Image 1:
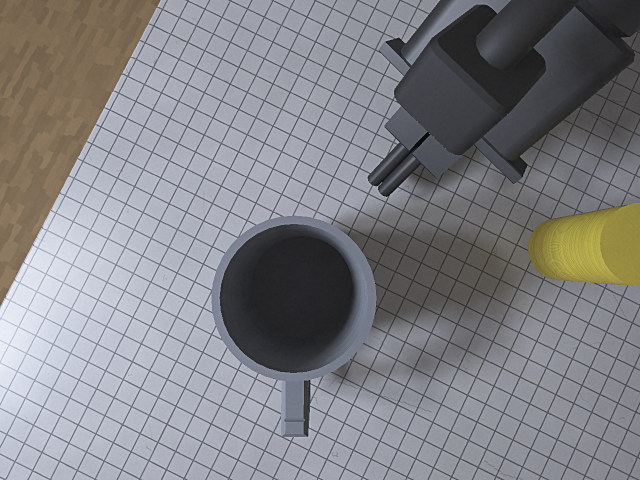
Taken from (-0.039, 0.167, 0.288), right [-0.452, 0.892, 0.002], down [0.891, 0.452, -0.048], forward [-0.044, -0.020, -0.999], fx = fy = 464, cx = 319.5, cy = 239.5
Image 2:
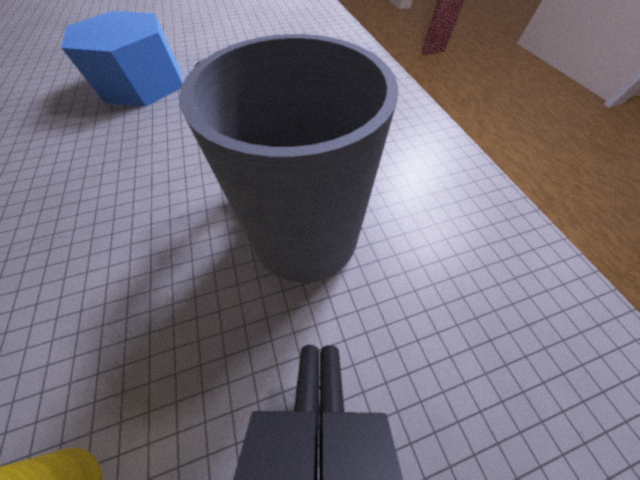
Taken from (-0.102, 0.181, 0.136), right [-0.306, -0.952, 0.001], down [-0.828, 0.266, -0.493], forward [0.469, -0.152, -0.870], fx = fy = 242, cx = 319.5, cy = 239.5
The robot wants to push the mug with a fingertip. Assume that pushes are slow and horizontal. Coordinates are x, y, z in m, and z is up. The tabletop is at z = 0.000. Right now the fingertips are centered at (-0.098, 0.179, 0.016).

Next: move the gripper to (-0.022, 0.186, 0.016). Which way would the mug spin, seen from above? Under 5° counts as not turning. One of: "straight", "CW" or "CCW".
CW
